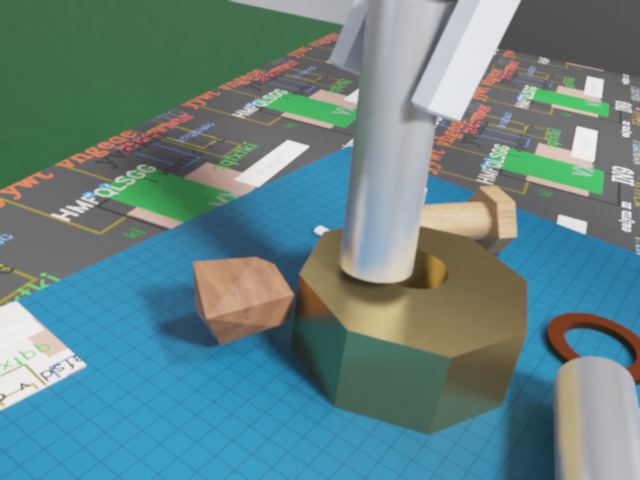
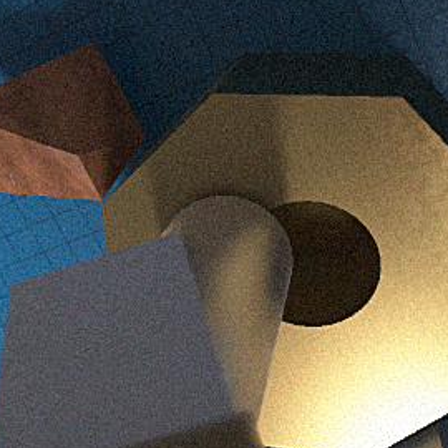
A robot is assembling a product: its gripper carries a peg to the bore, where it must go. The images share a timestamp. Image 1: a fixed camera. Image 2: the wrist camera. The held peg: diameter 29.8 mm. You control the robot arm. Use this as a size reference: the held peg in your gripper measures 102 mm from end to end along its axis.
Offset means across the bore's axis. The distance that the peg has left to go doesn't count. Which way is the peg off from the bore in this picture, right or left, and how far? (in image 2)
Left, 17.7 mm
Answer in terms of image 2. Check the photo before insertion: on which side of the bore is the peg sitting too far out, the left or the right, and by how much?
The left, 17.7 mm
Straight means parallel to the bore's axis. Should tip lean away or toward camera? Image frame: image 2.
toward
